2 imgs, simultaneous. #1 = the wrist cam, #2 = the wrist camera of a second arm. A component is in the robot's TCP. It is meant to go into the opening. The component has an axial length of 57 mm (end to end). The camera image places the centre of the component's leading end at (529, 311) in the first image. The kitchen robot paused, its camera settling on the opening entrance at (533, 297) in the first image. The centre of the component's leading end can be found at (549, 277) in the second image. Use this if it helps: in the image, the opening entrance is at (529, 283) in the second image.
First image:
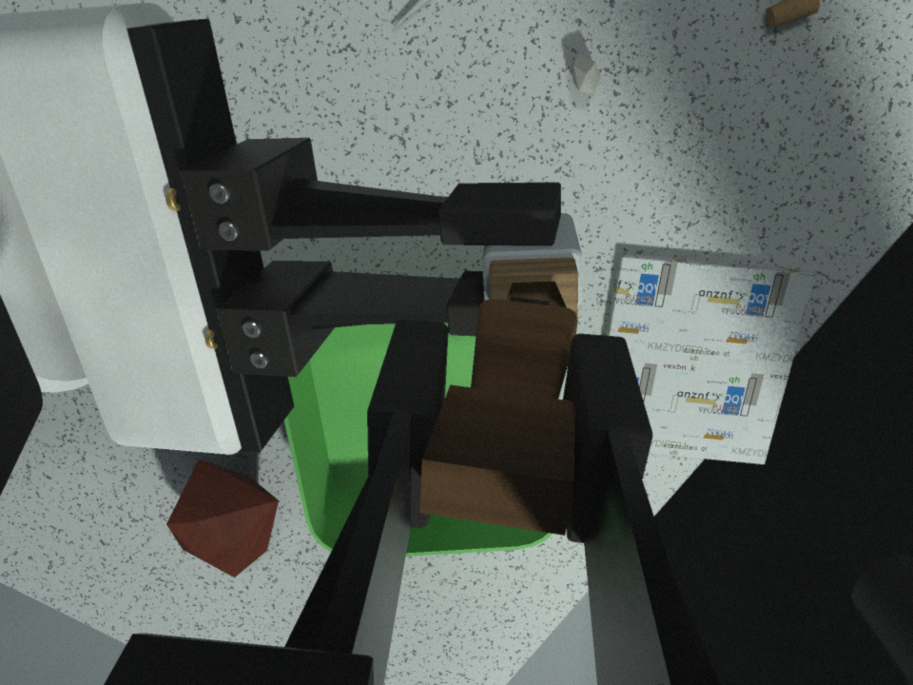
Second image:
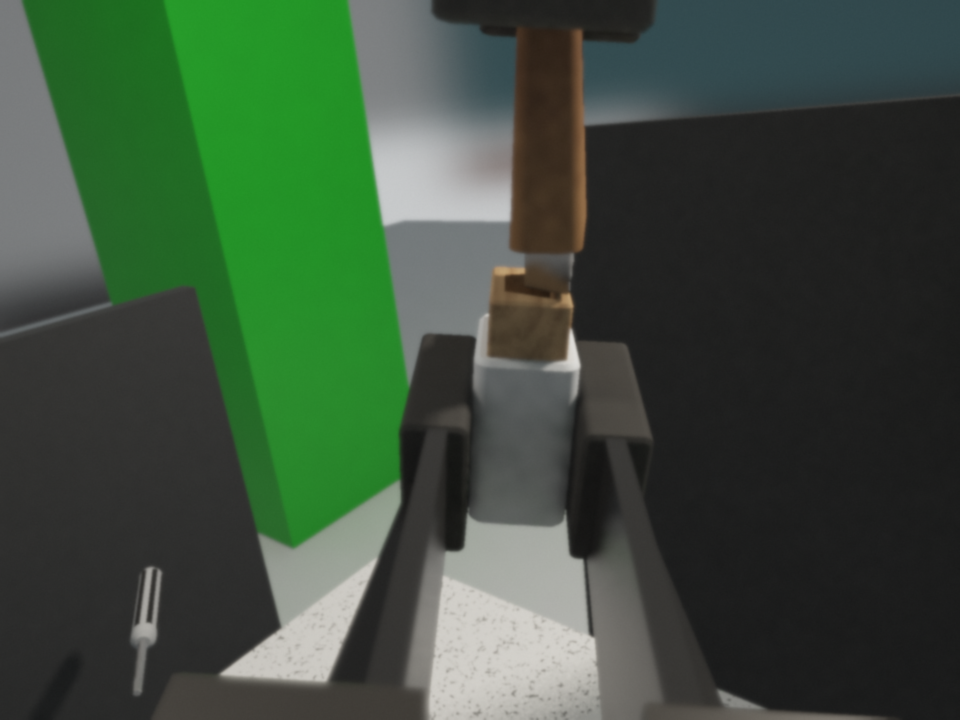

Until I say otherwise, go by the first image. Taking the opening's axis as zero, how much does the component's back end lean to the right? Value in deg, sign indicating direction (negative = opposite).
-5
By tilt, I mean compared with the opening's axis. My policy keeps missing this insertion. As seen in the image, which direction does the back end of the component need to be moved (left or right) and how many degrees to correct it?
Right, 5 degrees
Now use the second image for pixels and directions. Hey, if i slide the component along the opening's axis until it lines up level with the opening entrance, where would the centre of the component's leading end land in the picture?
(548, 286)
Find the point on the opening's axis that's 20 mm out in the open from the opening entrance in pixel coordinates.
(540, 121)
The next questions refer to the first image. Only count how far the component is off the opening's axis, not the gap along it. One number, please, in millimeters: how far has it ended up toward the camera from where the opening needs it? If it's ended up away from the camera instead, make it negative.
-2.4 mm
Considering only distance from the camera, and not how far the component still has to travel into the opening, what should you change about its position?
Move it closer to the camera
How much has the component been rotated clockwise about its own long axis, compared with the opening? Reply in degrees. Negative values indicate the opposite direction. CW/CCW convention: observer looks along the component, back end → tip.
7
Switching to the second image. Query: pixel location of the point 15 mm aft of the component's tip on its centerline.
(550, 158)
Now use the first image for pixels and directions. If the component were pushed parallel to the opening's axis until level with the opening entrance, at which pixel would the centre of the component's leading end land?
(528, 309)
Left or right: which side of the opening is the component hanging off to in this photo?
left
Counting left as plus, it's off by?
1.1 mm
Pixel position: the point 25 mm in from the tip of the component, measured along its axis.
(518, 370)
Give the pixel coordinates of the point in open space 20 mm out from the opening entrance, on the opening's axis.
(537, 348)
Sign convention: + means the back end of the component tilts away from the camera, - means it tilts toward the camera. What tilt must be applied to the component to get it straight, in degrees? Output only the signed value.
+5
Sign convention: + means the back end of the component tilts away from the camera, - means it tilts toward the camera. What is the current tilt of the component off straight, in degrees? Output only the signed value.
-5
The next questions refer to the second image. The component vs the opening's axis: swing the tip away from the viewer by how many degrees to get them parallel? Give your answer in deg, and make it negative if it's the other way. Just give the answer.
-6
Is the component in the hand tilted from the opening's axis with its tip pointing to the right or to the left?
Right
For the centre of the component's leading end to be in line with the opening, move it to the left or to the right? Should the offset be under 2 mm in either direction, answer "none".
Left
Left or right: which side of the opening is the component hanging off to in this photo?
right
